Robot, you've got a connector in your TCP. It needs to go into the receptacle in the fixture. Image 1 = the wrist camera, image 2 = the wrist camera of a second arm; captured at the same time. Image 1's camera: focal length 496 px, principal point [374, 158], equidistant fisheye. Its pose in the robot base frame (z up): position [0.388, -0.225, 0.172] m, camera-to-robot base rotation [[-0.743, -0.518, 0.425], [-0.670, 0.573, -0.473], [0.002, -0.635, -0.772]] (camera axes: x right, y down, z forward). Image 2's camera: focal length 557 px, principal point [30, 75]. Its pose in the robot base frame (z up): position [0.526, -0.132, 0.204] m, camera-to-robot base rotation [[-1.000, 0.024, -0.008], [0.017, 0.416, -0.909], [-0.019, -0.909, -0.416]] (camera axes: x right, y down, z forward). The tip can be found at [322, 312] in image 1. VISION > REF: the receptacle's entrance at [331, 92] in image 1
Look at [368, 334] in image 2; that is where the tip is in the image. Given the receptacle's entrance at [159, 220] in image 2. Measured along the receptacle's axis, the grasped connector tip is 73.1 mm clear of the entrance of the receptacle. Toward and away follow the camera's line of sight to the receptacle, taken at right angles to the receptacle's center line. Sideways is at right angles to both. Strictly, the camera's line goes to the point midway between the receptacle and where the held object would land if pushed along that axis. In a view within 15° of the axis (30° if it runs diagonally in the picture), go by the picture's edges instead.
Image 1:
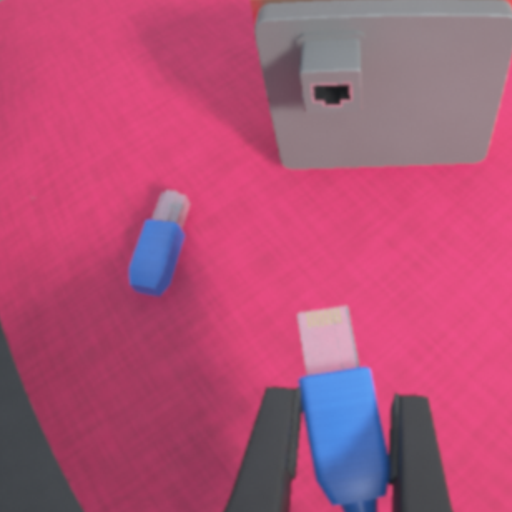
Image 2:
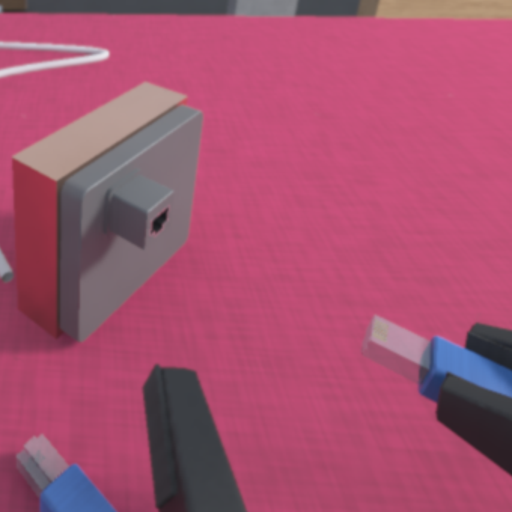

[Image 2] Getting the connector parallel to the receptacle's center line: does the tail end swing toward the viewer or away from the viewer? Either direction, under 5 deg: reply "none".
Toward
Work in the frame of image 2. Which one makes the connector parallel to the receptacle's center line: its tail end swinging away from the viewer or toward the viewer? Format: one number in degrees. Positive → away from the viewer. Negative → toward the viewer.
-10.9
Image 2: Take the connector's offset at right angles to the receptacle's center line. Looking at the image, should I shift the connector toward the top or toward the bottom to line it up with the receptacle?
Shift it toward the top of the image.
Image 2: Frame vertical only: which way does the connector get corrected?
Toward the top
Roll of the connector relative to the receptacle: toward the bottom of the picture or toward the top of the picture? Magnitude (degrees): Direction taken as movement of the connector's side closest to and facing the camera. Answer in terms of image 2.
3.7 deg up
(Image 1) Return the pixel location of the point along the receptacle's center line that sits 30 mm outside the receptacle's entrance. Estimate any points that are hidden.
[330, 166]
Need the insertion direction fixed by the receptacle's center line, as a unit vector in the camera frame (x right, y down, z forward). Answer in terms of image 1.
[-0.04, -0.77, 0.63]
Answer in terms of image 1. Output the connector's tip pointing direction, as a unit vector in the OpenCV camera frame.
[-0.20, -0.82, 0.53]
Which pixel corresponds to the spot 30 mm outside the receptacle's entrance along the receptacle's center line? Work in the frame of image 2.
[233, 258]
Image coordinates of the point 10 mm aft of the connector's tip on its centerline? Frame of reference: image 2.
[406, 353]
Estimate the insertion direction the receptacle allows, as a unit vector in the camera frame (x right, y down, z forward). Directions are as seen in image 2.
[-0.71, -0.28, 0.64]
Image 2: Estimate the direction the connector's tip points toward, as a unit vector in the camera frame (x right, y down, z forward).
[-0.81, -0.33, 0.49]
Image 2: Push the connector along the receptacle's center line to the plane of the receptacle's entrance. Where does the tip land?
[157, 223]
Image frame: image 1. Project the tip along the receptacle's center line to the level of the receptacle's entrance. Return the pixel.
[326, 94]
